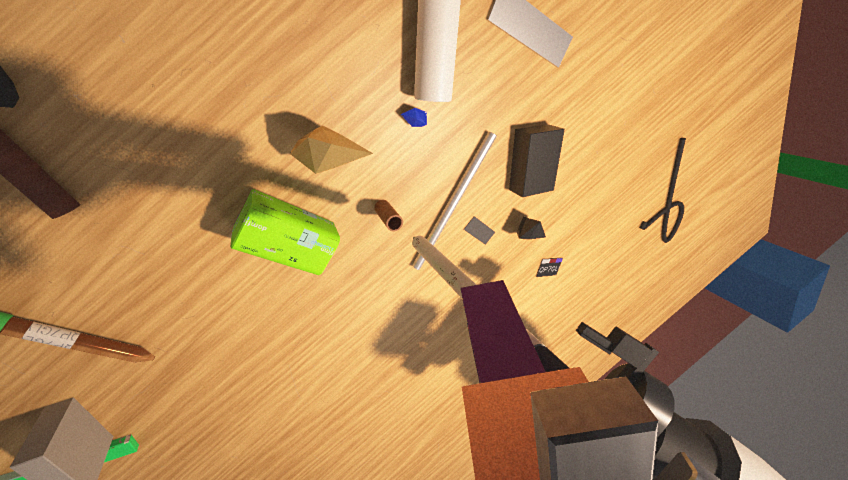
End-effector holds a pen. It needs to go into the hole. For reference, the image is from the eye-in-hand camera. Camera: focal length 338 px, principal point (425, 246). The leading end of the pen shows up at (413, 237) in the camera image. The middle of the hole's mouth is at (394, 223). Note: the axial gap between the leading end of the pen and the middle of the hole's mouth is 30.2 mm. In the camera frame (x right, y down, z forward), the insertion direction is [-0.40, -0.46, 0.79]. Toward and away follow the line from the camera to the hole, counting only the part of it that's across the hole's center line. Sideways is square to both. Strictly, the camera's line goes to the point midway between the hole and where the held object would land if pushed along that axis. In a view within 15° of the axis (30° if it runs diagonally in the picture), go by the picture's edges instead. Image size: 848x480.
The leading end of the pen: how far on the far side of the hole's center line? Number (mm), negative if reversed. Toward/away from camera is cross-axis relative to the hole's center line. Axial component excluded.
-1
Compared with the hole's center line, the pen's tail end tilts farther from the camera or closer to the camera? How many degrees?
Closer, 10°
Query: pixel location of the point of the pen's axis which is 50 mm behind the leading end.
(441, 264)
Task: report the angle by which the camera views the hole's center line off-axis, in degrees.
31°
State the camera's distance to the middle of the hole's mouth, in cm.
25.4 cm
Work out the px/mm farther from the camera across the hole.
1.2
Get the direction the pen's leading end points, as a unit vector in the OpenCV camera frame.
[-0.34, -0.32, 0.89]
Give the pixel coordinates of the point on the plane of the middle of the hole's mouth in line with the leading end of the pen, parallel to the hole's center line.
(398, 219)
